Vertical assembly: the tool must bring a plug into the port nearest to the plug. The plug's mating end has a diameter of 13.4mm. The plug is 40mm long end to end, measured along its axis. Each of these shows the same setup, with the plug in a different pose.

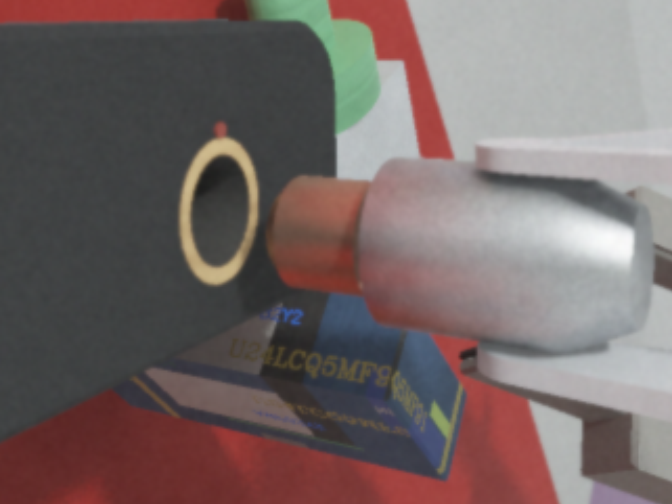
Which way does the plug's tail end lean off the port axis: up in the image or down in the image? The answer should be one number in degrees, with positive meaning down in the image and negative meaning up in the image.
0

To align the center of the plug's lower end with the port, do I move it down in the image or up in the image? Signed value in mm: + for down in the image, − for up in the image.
-1.5

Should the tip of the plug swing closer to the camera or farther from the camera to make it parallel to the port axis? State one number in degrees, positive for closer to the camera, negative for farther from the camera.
0

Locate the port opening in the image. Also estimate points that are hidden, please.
(221, 210)

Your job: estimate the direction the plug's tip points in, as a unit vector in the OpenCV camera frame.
[-0.82, 0.00, 0.57]

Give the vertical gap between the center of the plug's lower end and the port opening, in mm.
5.9

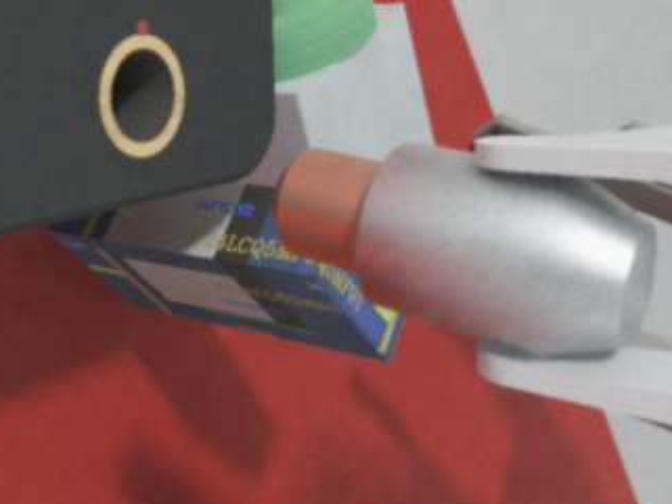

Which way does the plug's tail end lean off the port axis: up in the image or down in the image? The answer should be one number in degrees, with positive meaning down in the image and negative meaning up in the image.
+7

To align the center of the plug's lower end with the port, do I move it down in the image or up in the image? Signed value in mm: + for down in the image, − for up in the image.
-12.1

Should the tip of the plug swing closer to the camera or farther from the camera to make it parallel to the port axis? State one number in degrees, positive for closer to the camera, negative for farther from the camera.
-4

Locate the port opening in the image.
(143, 95)

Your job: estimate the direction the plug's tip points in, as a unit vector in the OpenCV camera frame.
[-0.78, -0.14, 0.61]

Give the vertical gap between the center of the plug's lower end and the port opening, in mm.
28.2

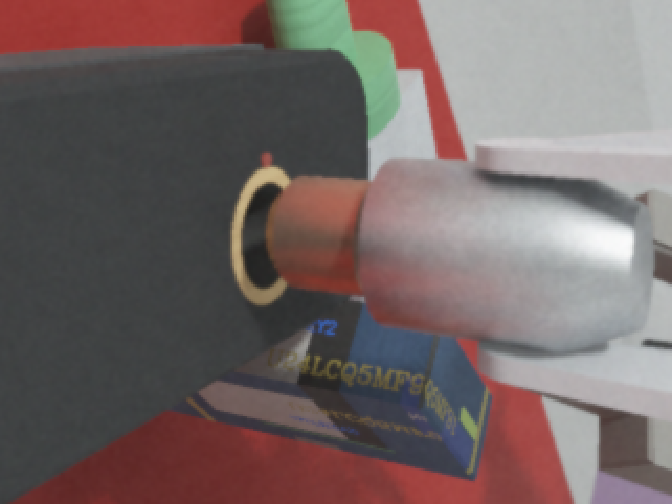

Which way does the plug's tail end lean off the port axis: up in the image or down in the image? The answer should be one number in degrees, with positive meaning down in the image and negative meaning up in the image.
0

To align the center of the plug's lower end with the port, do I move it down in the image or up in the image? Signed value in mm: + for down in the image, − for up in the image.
+0.9

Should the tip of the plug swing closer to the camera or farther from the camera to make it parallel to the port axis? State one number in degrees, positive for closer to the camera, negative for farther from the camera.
0

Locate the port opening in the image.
(267, 235)

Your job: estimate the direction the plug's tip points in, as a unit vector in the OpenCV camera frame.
[-0.82, 0.00, 0.57]

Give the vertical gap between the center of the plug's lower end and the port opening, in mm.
5.1

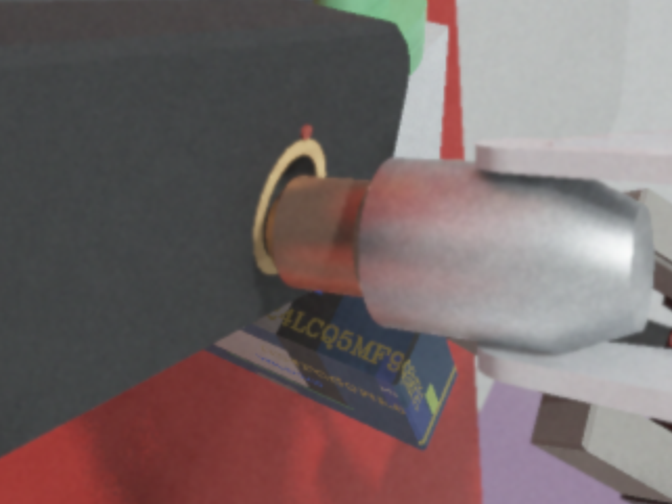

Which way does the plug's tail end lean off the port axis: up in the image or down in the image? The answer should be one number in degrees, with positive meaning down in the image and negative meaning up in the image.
-12

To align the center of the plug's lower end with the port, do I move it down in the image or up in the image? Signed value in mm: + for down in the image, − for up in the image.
-2.9

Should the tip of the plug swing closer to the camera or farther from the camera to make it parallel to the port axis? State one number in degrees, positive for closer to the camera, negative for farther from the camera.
+5

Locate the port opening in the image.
(291, 206)

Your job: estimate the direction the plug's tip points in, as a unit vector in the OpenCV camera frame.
[-0.82, 0.00, 0.57]

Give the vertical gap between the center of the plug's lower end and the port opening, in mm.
1.4

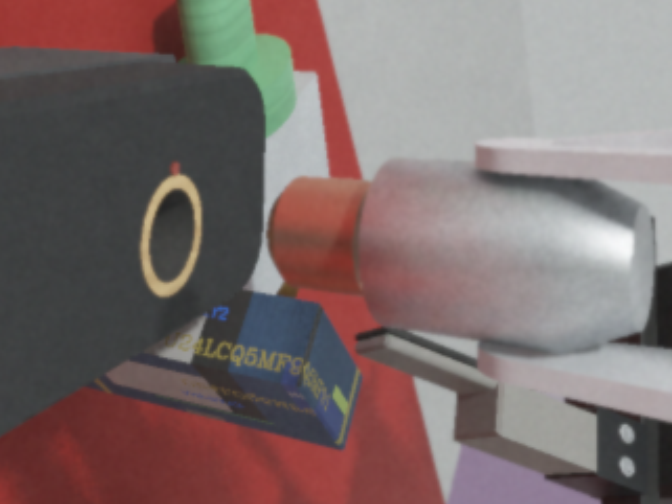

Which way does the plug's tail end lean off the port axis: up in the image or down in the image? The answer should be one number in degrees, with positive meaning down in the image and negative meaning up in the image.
-2

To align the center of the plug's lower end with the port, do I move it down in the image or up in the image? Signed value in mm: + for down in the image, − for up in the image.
+2.9

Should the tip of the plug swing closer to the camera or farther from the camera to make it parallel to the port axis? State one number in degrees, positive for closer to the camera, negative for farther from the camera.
+6

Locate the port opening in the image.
(172, 235)

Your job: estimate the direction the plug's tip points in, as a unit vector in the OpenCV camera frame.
[-0.82, 0.00, 0.57]

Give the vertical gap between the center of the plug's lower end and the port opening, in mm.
23.0

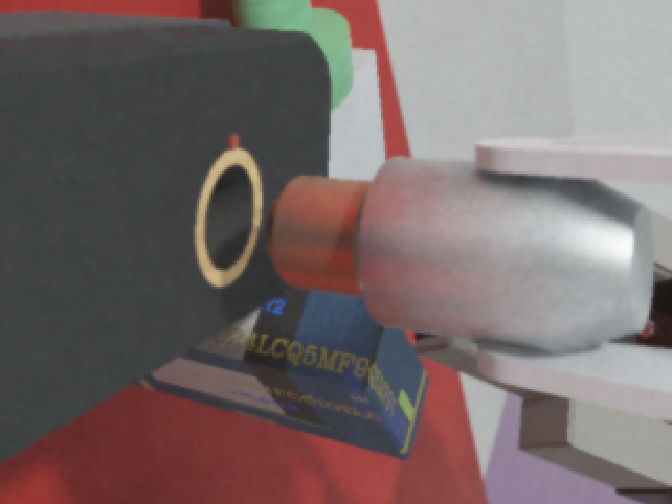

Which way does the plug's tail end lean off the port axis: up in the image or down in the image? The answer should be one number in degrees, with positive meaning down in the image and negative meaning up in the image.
-3

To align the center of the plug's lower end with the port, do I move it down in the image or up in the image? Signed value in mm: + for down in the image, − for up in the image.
-0.4

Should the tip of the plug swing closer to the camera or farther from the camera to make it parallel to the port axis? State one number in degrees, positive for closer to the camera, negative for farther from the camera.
+4

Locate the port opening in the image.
(230, 217)

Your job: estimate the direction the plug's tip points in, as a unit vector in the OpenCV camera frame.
[-0.82, 0.00, 0.57]

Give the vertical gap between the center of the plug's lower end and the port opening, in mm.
8.5
